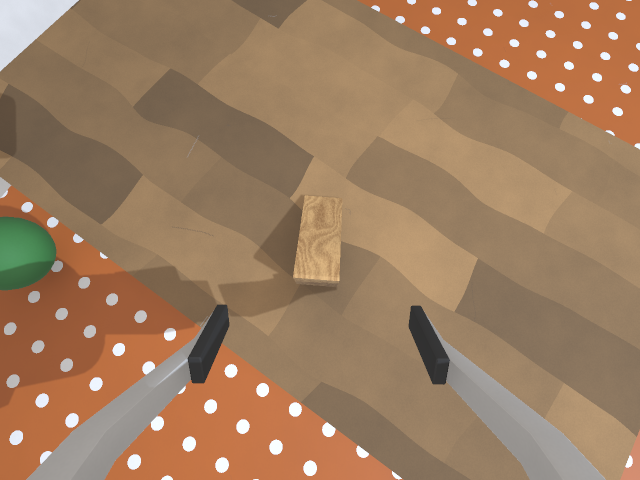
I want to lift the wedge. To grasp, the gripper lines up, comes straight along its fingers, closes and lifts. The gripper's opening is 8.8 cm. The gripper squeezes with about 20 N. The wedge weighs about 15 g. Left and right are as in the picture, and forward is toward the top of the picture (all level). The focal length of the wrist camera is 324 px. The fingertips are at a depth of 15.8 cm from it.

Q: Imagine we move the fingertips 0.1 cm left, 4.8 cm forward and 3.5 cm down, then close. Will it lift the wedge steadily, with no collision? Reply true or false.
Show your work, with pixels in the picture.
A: Open fingertips: [247, 237] and [387, 238]
Their height above the table: 1.0 cm
Way in: clear.
The fingers overlap it by 2.3 cm from their tips.
Width at the pads: 2.6 cm
Once gripped, the pads press on it head-on.
Weight: about 15 g
Center of mass: [319, 249]
The pads can hold that.
Answer: true
